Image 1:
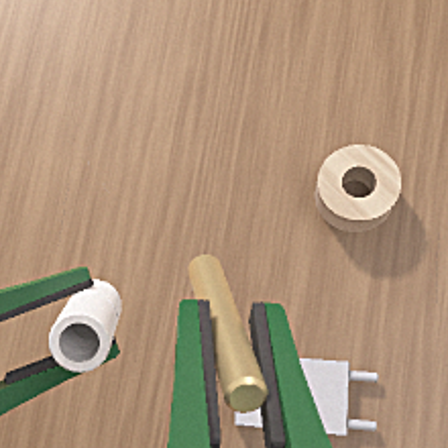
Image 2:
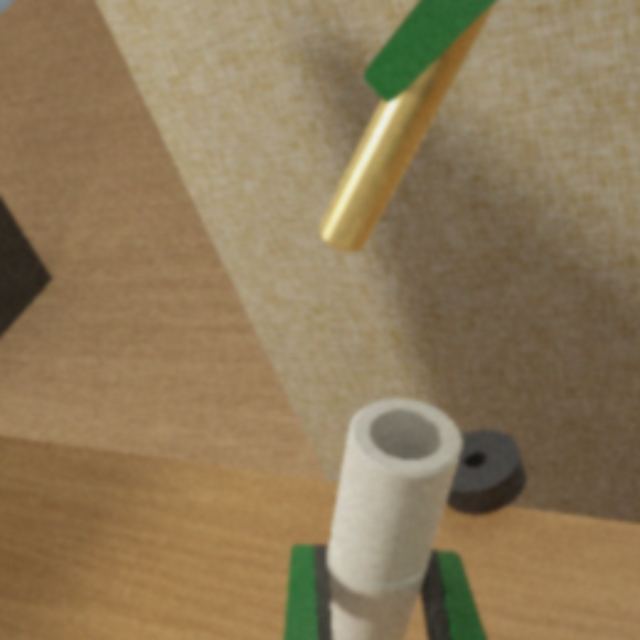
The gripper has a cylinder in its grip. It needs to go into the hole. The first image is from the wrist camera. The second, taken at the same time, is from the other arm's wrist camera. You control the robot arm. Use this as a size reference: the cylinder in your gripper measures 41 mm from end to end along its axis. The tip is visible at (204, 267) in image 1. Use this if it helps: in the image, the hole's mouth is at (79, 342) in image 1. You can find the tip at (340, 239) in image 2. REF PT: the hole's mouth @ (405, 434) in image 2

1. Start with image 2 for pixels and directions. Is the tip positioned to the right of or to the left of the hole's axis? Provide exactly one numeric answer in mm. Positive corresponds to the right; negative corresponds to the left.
-12
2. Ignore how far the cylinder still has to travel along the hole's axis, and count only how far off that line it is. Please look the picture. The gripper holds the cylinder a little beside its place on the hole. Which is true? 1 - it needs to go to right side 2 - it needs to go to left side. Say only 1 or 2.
1
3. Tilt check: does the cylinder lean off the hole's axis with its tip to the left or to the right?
left
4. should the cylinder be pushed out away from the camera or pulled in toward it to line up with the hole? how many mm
pulled in toward the camera, 27 mm
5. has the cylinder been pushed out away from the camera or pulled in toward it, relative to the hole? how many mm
pushed out away from the camera, 27 mm
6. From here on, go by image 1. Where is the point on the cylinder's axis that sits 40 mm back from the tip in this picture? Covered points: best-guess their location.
(245, 394)
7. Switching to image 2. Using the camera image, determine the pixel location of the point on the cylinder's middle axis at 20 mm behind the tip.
(415, 93)
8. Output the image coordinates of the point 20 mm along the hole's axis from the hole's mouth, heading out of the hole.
(440, 285)
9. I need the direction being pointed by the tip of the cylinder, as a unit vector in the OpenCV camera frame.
[-0.32, 0.62, 0.72]
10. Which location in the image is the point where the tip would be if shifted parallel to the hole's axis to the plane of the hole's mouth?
(334, 279)
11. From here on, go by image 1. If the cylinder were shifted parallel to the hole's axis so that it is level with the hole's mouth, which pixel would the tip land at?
(203, 262)
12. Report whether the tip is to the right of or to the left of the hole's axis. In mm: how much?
right, 24 mm
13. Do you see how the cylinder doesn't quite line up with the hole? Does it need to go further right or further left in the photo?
It needs to go further left.
